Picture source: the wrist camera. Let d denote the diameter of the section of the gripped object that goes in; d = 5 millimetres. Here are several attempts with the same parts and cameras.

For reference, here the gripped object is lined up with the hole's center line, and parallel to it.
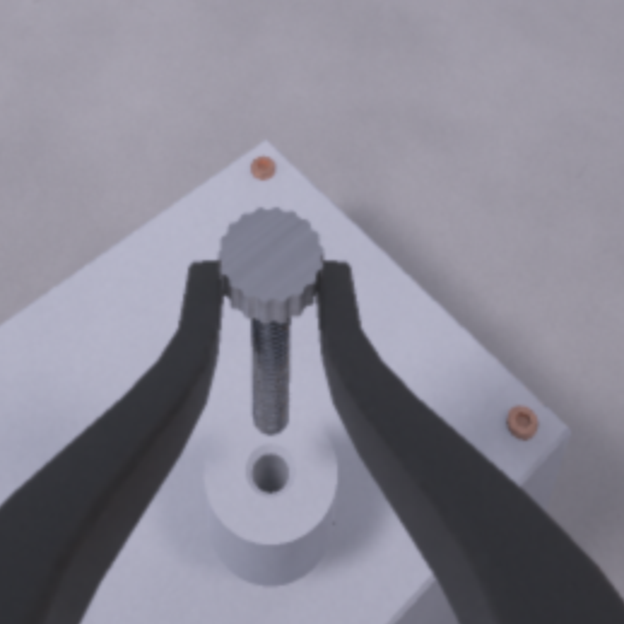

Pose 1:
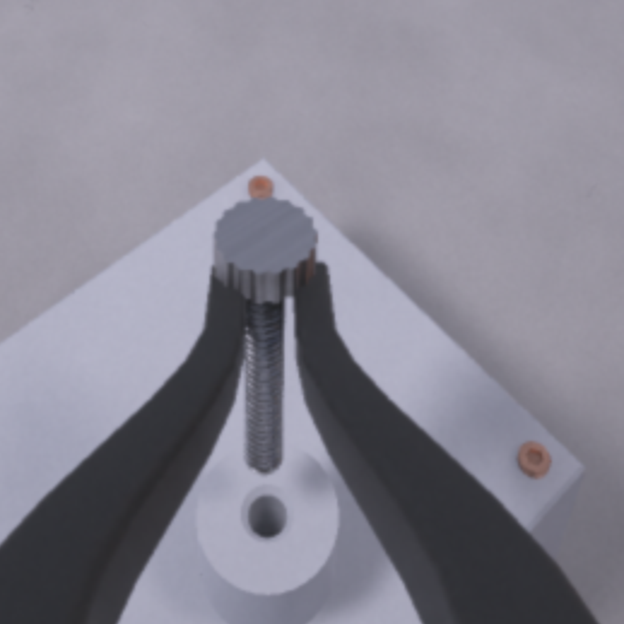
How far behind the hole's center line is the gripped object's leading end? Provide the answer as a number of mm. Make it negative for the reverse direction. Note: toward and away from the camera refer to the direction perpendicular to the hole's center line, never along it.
1.8
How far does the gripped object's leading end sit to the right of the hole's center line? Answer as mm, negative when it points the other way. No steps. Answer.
-0.5
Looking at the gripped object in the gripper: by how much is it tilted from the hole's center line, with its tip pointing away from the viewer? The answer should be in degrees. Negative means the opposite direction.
-12
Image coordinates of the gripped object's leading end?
[263, 458]
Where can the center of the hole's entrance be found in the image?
[267, 512]
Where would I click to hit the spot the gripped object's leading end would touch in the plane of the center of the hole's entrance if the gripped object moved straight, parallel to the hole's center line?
[263, 498]

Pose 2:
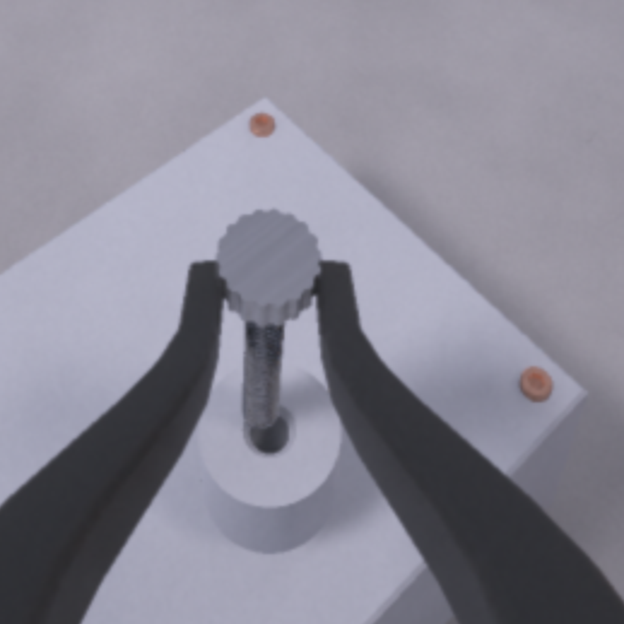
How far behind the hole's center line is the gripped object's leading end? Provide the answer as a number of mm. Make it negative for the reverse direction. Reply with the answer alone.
2.3
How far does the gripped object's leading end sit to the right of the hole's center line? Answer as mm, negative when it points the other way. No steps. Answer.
-1.3
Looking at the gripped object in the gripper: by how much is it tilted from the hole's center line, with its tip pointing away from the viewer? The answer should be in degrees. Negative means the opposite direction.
2
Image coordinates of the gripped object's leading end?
[259, 411]
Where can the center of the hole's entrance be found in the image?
[269, 429]
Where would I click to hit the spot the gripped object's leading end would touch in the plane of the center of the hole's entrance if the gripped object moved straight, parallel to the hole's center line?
[259, 412]

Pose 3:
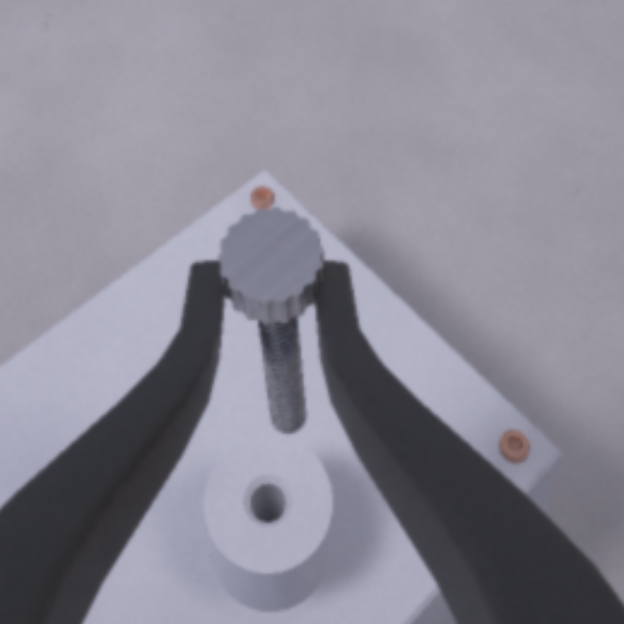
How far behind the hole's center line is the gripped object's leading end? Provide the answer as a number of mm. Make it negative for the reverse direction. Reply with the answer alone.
-0.2
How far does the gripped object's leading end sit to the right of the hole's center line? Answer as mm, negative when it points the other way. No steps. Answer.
3.5
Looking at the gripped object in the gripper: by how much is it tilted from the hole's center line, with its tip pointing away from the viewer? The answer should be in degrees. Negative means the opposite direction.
0
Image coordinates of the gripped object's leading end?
[288, 416]
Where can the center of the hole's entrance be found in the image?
[268, 500]
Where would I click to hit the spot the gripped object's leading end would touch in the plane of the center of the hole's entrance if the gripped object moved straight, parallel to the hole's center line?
[292, 500]

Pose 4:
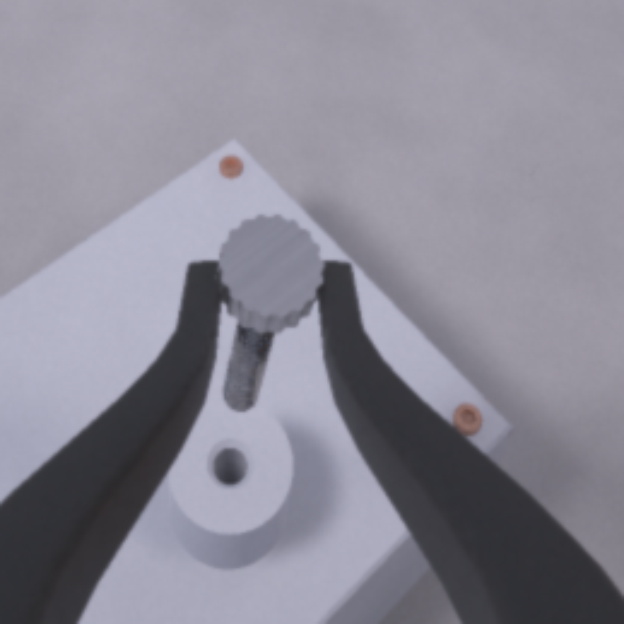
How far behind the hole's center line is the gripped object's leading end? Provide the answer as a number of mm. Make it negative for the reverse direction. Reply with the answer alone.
-1.2
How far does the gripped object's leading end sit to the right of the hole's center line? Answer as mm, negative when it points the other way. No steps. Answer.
0.9
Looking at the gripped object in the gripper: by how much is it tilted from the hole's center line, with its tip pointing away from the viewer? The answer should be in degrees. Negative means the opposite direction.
4
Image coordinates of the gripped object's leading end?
[240, 393]
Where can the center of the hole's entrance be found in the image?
[230, 463]
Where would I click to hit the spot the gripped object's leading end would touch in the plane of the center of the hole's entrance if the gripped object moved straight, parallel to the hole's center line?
[236, 472]

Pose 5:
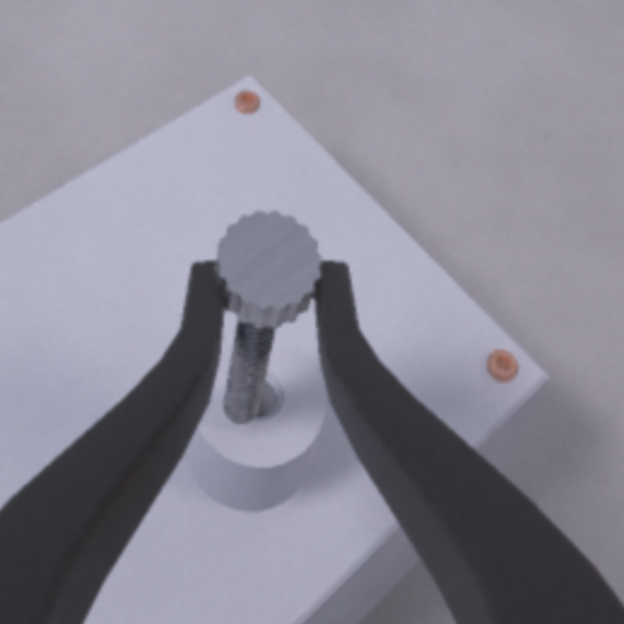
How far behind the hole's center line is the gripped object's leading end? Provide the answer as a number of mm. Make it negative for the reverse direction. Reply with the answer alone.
-3.3
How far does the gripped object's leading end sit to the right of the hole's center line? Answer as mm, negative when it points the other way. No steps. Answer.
-2.0
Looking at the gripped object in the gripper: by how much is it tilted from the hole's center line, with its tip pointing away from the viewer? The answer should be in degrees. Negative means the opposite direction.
2
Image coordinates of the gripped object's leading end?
[240, 406]
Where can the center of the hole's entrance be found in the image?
[258, 394]
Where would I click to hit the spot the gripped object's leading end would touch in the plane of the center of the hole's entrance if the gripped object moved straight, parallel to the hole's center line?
[239, 415]

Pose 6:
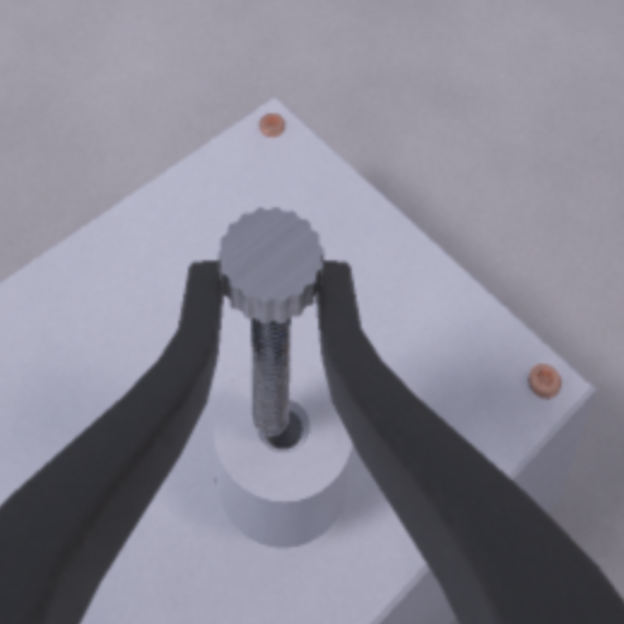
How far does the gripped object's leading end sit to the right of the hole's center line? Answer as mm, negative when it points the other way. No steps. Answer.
-1.7
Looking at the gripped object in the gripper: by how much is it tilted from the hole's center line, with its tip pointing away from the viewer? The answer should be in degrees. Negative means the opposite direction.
0
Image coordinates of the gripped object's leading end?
[270, 417]
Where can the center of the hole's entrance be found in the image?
[283, 425]
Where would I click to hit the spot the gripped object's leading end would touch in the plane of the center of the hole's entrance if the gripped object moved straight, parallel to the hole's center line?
[270, 425]

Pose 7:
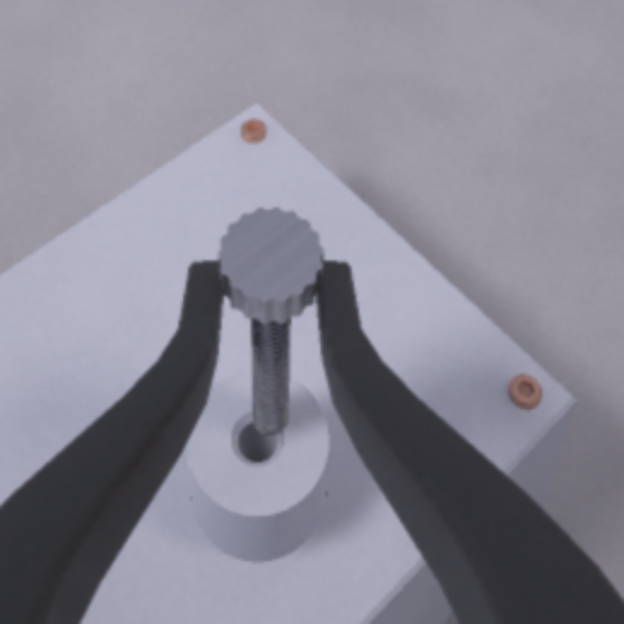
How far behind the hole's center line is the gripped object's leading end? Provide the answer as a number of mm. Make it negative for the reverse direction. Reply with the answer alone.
2.0
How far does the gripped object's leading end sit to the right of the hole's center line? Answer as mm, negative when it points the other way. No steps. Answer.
1.7
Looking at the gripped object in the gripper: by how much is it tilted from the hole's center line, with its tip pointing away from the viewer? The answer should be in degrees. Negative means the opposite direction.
0
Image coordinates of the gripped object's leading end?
[270, 417]
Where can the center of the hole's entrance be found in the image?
[257, 438]
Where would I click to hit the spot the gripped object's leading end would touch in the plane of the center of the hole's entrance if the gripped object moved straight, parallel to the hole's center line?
[270, 422]
